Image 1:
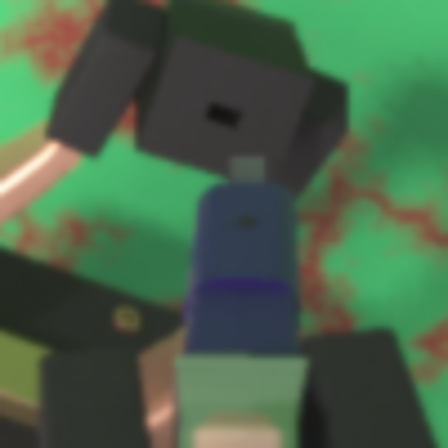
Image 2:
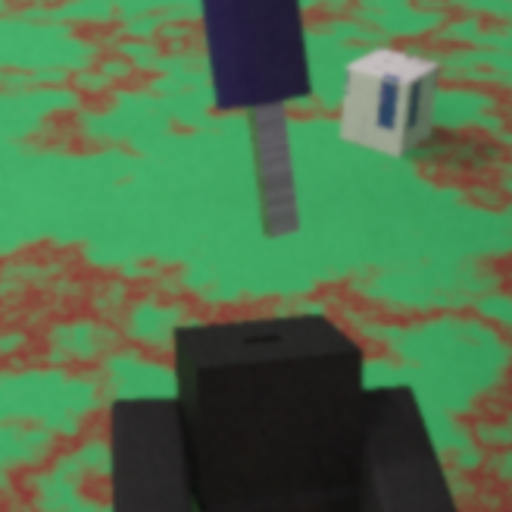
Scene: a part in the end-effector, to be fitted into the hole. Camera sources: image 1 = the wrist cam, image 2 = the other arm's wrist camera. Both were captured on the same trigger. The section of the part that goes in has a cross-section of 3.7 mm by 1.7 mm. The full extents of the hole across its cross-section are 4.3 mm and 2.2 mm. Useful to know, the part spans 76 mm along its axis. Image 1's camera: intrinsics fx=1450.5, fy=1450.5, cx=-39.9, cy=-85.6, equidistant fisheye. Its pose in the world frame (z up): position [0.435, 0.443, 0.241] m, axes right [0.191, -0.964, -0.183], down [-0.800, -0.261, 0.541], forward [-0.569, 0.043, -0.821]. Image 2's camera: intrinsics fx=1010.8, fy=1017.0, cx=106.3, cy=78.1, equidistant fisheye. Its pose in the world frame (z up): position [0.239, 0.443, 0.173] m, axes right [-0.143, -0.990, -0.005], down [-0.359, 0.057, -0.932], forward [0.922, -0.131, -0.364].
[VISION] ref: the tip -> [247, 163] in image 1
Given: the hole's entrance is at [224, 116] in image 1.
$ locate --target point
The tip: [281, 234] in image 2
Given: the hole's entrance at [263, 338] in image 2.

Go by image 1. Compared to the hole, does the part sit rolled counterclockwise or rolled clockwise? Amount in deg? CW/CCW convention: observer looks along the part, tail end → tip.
Can't tell exactly from this view: somewhere between 7.0 deg counterclockwise and 37.0 deg counterclockwise. I'd look again from closer, or from another side.
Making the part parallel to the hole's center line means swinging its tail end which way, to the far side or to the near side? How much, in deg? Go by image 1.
Far side, 2.8 deg
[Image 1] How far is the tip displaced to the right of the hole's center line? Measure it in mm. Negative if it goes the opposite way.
1.7
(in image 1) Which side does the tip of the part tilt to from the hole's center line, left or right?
Right
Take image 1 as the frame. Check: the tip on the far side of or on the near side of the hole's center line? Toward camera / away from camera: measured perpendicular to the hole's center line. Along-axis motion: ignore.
Far side
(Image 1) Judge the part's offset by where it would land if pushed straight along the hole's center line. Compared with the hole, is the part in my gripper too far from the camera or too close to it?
It's too far from the camera.
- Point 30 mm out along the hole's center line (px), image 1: [243, 225]
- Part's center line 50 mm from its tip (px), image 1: [239, 388]
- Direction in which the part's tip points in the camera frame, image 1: [0.20, -0.21, 0.96]
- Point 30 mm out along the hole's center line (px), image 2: [253, 60]
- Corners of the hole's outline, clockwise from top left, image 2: [242, 337], [280, 333], [285, 339], [246, 343]
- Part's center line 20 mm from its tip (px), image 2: [256, 46]
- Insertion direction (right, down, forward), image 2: [0.05, 1.00, 0.03]
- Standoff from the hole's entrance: 11.5 mm
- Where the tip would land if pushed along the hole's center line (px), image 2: [284, 337]
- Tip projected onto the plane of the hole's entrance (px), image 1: [240, 125]
